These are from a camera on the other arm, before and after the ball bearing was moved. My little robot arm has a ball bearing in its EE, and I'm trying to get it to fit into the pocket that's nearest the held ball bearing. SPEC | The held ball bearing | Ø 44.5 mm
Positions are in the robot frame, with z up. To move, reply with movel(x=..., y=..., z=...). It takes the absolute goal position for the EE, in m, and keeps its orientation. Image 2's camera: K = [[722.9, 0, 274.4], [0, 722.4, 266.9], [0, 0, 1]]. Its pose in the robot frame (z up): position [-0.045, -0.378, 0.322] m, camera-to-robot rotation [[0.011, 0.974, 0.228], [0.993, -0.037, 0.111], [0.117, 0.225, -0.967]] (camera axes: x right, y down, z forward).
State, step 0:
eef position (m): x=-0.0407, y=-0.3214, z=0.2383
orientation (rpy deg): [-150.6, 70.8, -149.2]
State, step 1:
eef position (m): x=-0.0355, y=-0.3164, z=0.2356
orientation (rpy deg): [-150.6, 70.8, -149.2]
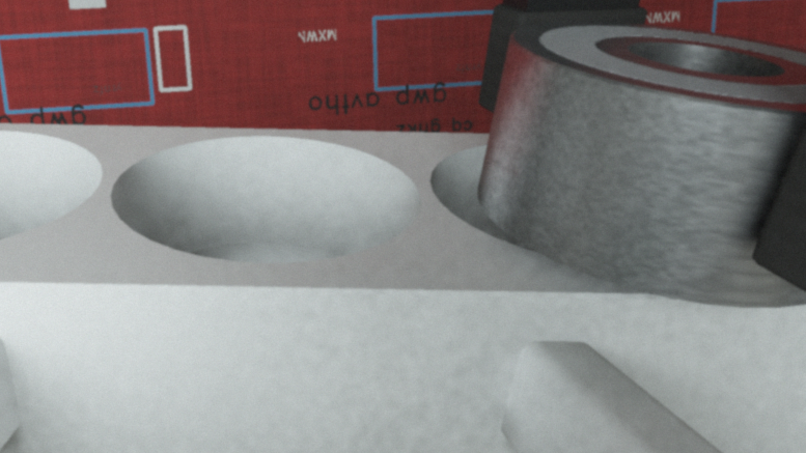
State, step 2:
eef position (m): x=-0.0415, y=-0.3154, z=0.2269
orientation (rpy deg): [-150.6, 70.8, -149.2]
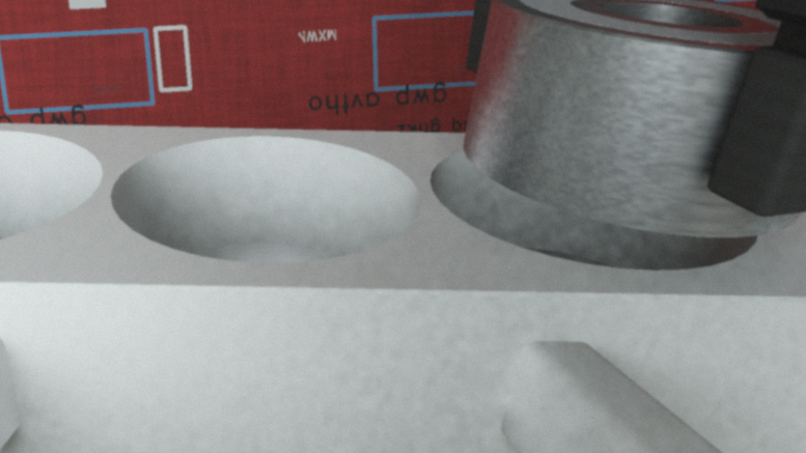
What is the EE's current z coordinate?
0.2269 m
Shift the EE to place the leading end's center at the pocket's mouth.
movel(x=-0.0371, y=-0.3182, z=0.2228)
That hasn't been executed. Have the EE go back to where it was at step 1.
movel(x=-0.0355, y=-0.3164, z=0.2356)
